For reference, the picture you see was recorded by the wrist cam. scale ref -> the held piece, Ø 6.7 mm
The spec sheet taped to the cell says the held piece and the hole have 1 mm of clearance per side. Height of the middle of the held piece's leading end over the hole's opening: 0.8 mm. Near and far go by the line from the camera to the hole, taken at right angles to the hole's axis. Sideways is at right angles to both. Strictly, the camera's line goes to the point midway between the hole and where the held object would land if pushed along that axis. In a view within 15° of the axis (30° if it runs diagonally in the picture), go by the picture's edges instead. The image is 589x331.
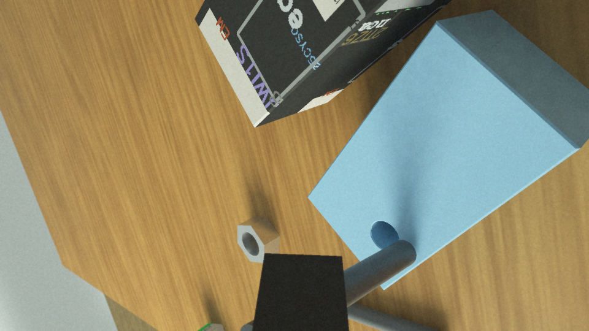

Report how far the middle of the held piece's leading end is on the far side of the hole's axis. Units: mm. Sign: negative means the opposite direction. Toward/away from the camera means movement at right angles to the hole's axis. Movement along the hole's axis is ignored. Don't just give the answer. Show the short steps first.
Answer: Leading end at [404, 252], hole at [384, 236]
Gap along the axis ≈ 0.8 mm
Pushed straight in, it lands at [405, 251]
Its miss has a component of 6.7 px closer to the camera
Scale that way ≈ 2.75 px/mm
Offset = 6.7 / 2.75 = 2.4 mm
So: -2.4
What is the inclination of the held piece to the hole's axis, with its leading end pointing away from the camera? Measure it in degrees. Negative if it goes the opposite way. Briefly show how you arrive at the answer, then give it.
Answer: Leading end at [404, 252]
20 mm back along its center line: [360, 279]
If it were straight, that would be at [357, 293]
The difference has a component of 10.0 px closer to the camera
At about 2.8 px/mm, that's 10.0 / 2.8 = 3.6 mm
Its tail end leans asin(3.6 / 20) = 10° that way, so its leading end points farther from the camera
So: 10
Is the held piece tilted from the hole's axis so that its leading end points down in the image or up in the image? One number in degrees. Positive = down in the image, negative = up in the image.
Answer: 6
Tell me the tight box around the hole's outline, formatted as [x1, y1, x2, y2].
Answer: [370, 221, 398, 251]
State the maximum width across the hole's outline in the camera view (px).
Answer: 34 px
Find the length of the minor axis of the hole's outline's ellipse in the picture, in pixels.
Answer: 23 px
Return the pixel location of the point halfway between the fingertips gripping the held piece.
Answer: [301, 294]
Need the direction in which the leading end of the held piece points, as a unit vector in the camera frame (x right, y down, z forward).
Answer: [0.67, -0.14, 0.73]
